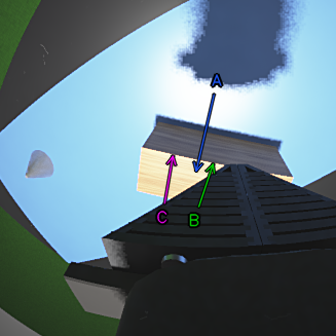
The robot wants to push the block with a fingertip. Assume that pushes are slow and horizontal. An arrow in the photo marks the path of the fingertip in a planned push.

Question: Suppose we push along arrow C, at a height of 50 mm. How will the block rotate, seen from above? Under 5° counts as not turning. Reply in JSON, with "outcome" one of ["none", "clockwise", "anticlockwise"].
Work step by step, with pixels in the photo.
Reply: The push goes from (164, 203) to (172, 156).
In the photo, it goes mostly up.
The center of mass is at (214, 167). Projected to the push's height, it's at (214, 176).
The push's line passes left of the center of mass.
Pushing up, left of the center of mass, turns it clockwise.
Answer: {"outcome": "clockwise"}
